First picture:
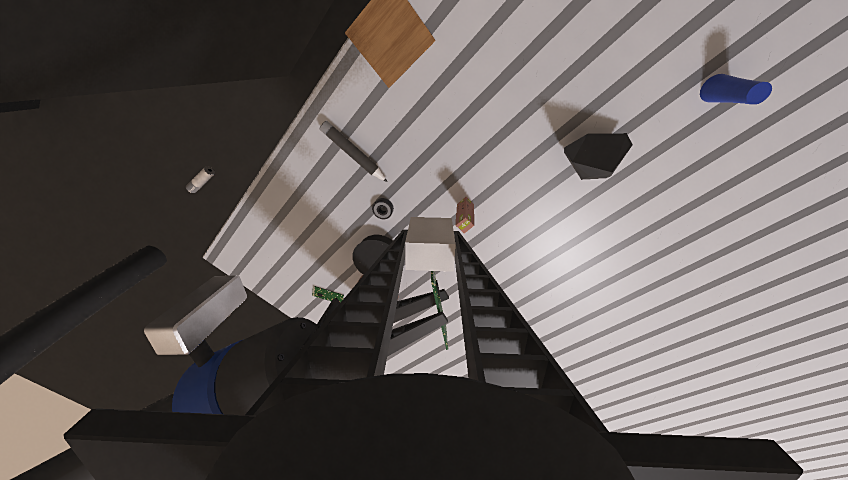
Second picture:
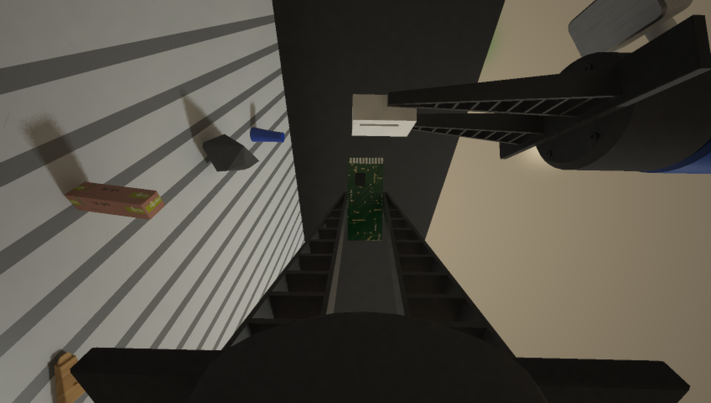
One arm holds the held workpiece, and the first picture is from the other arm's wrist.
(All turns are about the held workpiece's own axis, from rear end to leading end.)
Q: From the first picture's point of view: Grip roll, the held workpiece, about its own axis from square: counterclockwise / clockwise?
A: Counterclockwise
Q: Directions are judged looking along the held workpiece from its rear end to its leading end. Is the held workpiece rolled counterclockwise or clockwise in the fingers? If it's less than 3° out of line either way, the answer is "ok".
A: Clockwise
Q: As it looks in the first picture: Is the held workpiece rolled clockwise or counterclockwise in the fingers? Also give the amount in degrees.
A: Counterclockwise, 6°
